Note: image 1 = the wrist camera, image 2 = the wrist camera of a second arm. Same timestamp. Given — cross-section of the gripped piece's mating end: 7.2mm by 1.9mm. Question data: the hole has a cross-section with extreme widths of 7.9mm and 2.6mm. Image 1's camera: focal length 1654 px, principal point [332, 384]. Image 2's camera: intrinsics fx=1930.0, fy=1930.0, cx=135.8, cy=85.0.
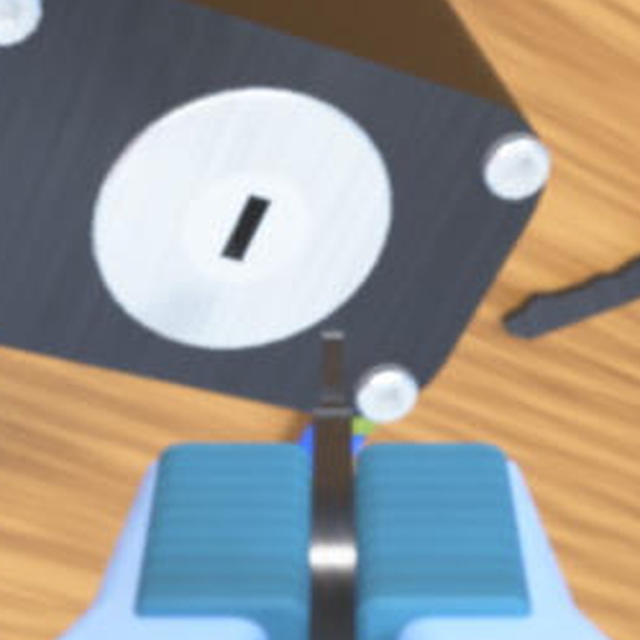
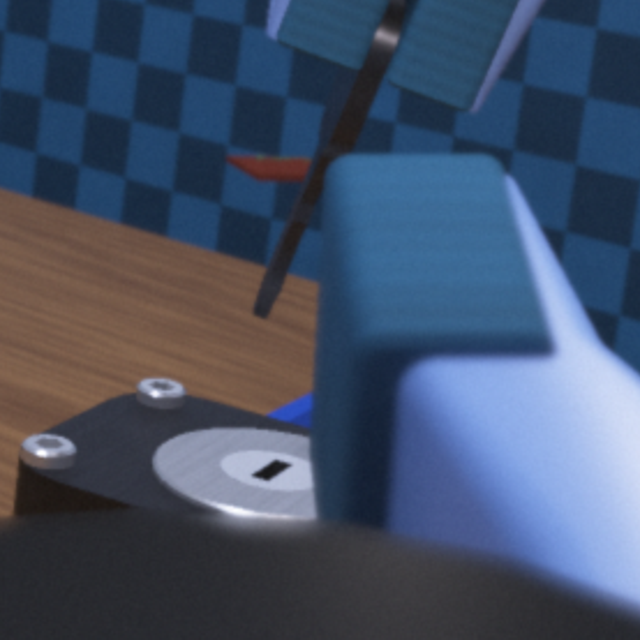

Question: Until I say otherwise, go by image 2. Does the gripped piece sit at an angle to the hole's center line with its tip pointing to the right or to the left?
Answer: left
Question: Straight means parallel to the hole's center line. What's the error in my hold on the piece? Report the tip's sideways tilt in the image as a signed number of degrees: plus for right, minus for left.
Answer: -14°
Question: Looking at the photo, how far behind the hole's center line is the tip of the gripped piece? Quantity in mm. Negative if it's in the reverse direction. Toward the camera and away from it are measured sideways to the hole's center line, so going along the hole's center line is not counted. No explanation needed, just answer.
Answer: 0
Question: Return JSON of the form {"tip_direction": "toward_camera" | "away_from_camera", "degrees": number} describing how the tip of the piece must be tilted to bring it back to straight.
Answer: {"tip_direction": "toward_camera", "degrees": 8}
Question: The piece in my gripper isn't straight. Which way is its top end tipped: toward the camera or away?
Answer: Toward the camera.
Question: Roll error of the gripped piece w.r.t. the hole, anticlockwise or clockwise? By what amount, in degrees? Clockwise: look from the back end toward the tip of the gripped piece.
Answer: 25° anticlockwise
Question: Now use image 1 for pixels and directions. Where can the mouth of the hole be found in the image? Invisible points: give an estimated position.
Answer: [245, 228]
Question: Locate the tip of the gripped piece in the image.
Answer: [332, 341]
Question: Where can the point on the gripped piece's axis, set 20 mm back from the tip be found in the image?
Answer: [332, 460]
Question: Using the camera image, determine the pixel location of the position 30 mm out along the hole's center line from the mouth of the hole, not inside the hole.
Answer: [314, 416]
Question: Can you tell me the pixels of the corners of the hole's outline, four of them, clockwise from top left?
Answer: [249, 193], [272, 199], [241, 262], [218, 256]
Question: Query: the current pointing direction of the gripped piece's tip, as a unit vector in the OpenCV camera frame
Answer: [0.00, -0.50, 0.86]
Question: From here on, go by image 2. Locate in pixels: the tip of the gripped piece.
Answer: [259, 313]
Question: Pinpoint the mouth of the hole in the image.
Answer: [271, 470]
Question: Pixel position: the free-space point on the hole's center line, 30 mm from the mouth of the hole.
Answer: [301, 243]
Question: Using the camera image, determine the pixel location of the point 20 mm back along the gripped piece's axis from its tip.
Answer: [317, 175]
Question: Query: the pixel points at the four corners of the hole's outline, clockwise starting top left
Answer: [249, 476], [275, 459], [293, 464], [268, 481]
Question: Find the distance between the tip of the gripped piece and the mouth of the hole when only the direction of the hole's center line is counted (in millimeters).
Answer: 20
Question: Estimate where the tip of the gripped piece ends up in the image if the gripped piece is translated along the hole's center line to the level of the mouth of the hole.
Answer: [240, 467]
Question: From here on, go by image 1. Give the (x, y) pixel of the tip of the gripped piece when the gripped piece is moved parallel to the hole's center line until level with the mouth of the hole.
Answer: [284, 221]
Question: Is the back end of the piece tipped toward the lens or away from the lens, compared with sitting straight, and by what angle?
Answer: Toward the lens, 13°
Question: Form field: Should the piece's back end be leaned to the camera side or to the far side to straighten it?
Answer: The back end should be leaned 13° to the far side.
